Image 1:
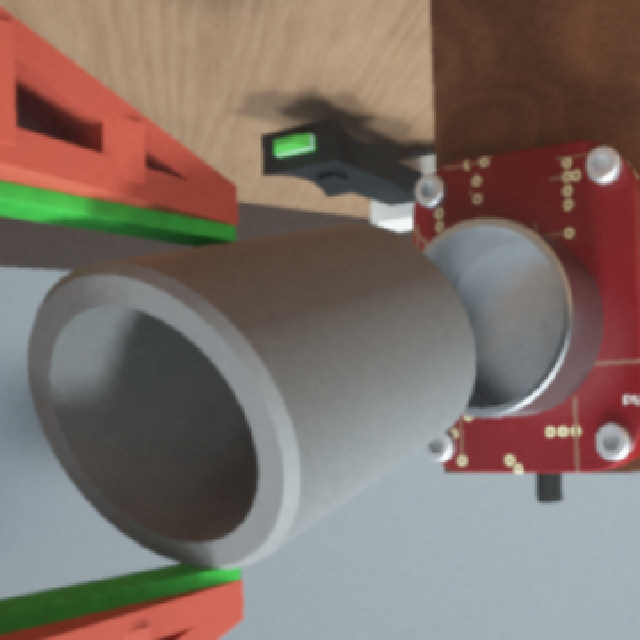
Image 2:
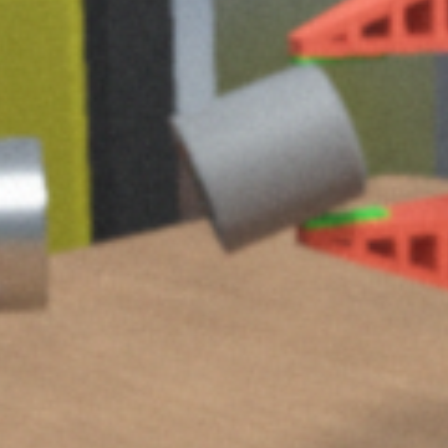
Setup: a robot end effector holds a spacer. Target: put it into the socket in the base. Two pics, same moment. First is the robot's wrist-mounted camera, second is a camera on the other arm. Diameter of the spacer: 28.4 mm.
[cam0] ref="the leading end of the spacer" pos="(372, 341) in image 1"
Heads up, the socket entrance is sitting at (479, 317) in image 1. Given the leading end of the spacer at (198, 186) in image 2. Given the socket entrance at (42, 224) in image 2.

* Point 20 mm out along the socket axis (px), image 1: (400, 301)
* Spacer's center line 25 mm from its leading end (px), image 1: (193, 414)
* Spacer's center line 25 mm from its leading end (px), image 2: (318, 136)
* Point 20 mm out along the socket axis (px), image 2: (146, 219)
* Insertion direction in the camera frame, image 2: [-0.99, 0.04, -0.13]
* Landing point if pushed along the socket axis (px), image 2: (42, 194)
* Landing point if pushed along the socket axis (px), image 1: (499, 355)

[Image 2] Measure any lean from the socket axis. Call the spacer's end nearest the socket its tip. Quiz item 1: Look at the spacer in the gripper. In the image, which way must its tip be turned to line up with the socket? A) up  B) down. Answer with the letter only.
A

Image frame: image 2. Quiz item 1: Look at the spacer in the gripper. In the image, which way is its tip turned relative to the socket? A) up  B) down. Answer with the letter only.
B

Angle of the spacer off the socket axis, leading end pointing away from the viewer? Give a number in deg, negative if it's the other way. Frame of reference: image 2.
4.4

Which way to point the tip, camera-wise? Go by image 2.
Toward the camera.

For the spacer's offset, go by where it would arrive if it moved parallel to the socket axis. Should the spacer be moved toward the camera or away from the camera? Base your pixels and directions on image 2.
away from the camera

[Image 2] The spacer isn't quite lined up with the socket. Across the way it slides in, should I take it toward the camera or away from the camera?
away

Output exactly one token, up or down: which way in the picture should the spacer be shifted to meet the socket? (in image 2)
down

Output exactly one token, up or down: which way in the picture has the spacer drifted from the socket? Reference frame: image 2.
up

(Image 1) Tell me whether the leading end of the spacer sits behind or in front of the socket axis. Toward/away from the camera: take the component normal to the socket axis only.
In front

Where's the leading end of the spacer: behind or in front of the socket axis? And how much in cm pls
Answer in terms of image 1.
In front, 0.47 cm

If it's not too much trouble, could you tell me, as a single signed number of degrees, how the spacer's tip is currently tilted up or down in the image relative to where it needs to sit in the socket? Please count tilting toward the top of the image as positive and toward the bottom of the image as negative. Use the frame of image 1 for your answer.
+19.0°

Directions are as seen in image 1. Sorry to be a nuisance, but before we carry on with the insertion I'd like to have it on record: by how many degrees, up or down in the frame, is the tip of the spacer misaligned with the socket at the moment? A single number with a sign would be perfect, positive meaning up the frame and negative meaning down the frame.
+19.0°
